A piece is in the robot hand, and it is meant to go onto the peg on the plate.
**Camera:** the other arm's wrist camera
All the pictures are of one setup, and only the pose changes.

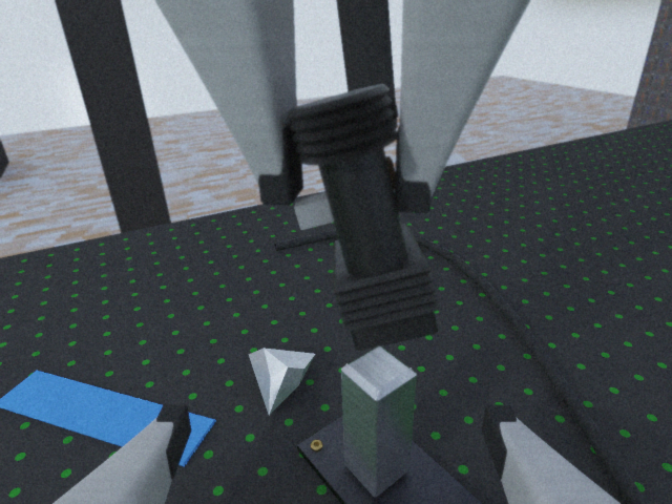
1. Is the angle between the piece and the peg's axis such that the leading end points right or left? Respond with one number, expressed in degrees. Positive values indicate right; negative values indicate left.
14
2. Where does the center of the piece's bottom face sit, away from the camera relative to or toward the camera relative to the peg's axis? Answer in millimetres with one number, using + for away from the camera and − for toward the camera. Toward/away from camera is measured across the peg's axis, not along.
-6.8

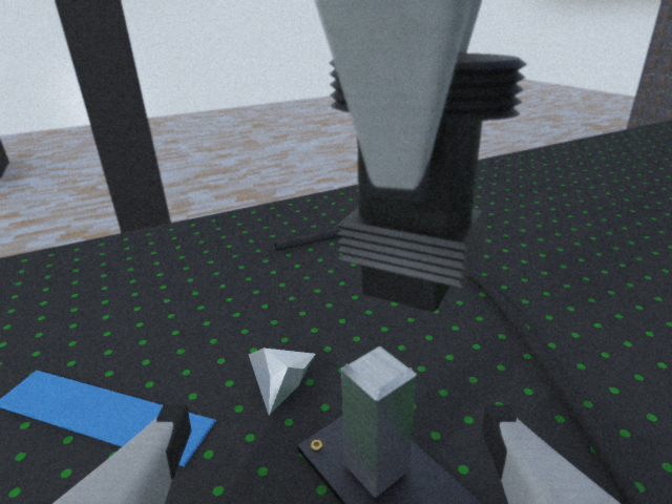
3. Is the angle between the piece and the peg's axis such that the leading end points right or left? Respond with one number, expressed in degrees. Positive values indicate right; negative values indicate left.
0
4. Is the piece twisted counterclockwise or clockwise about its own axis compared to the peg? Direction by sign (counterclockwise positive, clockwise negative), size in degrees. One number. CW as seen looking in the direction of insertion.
24
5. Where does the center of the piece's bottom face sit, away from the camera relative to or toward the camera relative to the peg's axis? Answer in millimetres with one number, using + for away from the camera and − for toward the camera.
4.3

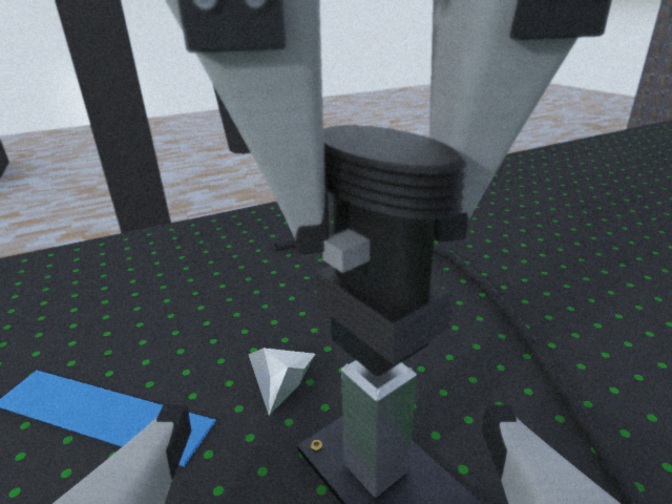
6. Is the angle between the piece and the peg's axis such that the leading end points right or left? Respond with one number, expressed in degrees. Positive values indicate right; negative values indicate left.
0
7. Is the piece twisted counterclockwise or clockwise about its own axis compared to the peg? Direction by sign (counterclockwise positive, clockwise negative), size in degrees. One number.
0
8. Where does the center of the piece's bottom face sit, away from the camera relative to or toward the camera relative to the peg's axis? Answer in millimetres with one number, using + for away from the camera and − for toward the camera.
-0.4

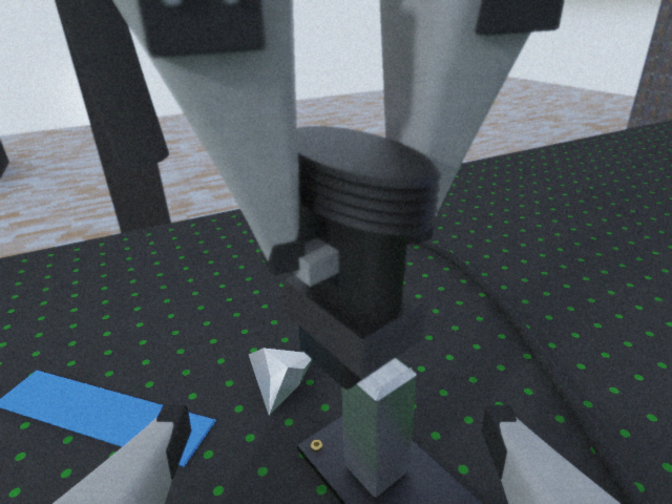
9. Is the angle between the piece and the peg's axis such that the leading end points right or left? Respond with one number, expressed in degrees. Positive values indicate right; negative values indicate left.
-2
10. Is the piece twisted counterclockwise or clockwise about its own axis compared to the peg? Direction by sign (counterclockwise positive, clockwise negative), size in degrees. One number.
2
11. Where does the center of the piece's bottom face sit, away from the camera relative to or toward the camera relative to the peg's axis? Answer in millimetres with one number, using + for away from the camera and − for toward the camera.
-5.7

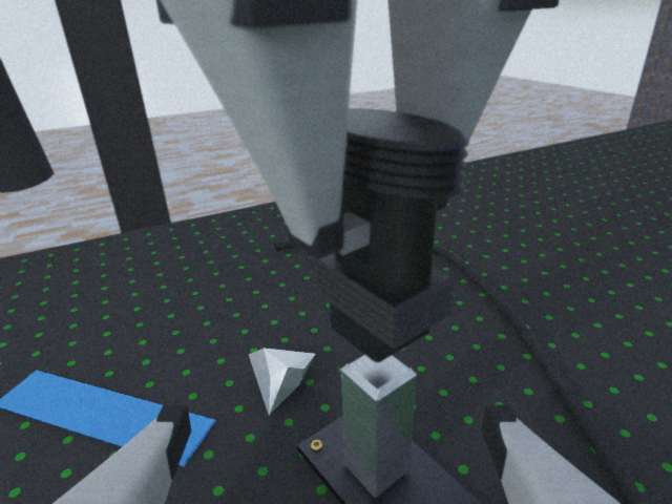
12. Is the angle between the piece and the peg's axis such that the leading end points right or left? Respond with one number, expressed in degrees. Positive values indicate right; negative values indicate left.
0
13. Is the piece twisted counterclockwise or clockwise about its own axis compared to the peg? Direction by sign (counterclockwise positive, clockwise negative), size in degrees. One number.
0
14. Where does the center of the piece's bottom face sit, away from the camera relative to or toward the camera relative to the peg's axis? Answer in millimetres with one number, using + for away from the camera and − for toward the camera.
0.0

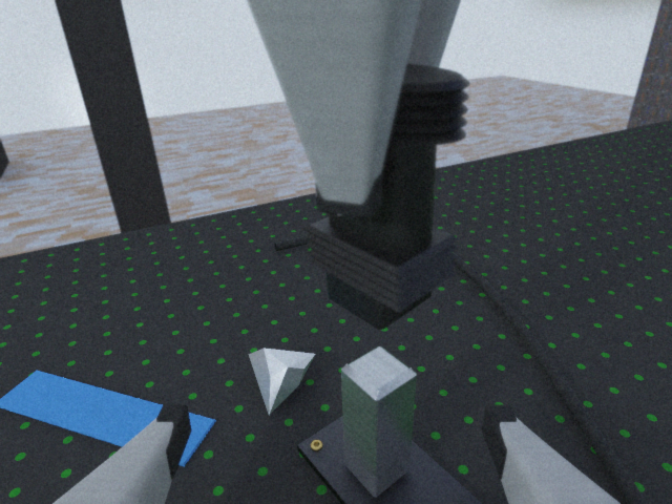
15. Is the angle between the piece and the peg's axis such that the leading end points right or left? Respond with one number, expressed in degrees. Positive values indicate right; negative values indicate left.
2
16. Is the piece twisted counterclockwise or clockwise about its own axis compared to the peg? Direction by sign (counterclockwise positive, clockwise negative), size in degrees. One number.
4
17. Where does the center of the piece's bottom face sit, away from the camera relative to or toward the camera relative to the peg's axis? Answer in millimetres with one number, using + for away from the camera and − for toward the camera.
0.0

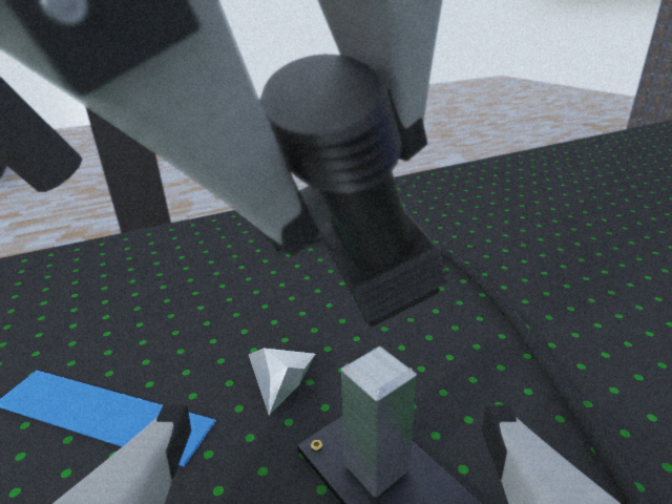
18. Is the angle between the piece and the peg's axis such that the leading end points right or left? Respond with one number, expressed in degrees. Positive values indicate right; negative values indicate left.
15
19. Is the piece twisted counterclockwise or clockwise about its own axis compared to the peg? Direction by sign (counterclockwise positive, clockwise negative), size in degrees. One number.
-21
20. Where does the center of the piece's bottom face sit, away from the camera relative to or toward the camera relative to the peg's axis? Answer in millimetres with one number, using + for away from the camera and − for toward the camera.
1.6

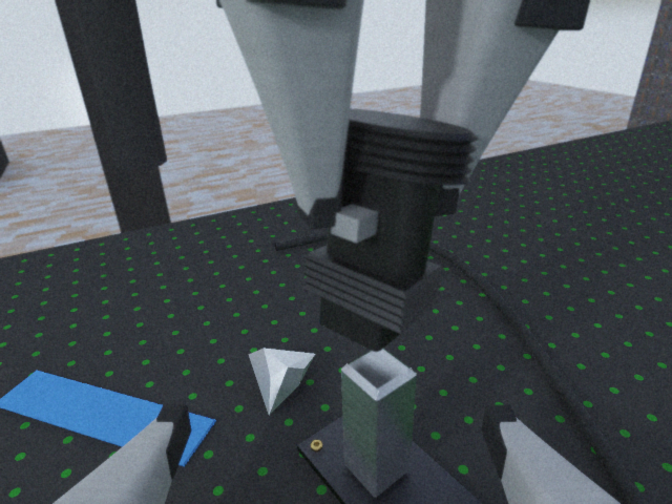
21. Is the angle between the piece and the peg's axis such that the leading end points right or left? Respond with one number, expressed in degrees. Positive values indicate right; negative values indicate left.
-5
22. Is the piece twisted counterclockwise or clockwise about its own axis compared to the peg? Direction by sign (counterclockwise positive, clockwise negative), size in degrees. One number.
14
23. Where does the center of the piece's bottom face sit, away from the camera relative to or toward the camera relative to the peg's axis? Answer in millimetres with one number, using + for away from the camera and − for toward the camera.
3.7
